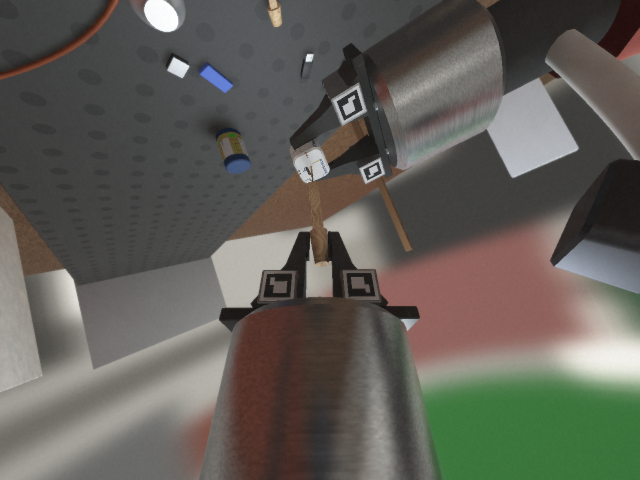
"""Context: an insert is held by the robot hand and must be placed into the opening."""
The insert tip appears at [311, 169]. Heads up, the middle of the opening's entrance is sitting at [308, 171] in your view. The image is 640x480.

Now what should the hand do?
Swing the insert's tail end 11° right and 15° toward the camera, pivoting on its tip. Twist it 19° counterclockwise, as seen from its tail end. Move the insert 2.4 mm left and 2.0 mm away from the camera. Then slide it straight in.
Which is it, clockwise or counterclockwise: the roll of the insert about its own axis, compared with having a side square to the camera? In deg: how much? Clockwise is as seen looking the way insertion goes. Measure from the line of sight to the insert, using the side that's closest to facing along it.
Unclear from this view: probably between 17° clockwise and 14° counterclockwise. I'd look again from closer, or from another side.
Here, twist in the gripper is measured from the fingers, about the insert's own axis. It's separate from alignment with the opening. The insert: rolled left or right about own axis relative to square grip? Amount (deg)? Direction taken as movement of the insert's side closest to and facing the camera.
Hard to tell from this view: somewhere between 25° left and 6° right. I'd look again from closer, or from another side.
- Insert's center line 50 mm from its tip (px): [318, 234]
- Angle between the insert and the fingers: 19°
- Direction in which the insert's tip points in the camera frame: [-0.11, -0.93, 0.35]
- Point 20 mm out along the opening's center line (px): [314, 188]
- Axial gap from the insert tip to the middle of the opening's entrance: 1.3 mm
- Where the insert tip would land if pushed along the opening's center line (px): [310, 167]
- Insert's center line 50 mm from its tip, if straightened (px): [329, 219]
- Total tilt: 18°
